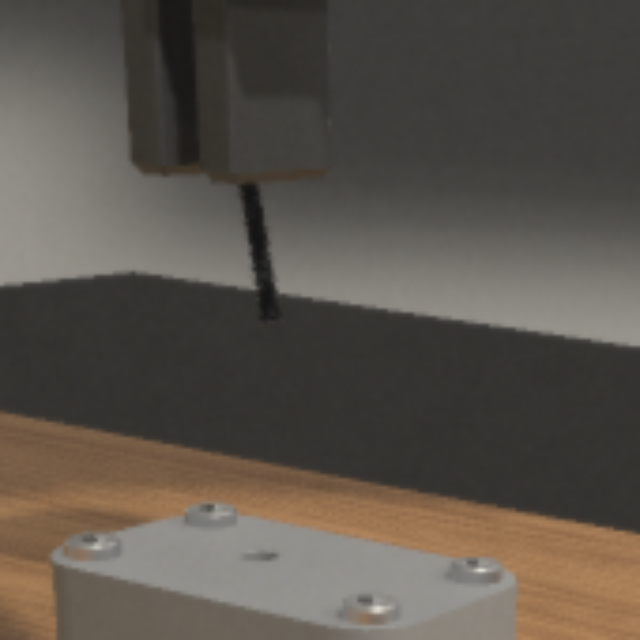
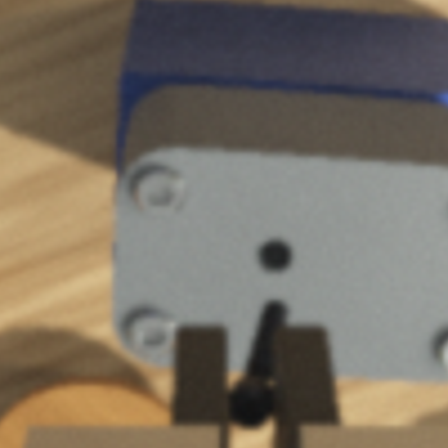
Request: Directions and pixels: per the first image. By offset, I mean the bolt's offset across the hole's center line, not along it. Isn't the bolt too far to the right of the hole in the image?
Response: Yes

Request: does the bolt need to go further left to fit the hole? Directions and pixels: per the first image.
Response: yes

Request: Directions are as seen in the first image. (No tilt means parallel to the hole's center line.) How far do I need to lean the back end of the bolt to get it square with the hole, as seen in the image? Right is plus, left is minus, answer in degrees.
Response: 7°

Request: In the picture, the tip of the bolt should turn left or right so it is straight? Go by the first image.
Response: left

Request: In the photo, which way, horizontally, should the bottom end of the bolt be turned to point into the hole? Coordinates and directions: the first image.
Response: Left

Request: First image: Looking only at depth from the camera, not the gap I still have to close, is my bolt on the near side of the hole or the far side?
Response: It's on the far side.

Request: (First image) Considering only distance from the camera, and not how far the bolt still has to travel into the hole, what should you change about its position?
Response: Move it closer to the camera

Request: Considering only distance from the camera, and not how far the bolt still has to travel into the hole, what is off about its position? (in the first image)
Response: It is too far from the camera

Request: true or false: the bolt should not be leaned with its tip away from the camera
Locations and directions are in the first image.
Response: false

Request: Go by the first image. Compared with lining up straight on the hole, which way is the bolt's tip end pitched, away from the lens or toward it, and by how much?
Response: Toward the lens, 6°

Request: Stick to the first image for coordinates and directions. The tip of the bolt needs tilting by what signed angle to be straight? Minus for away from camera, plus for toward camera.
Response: -6°
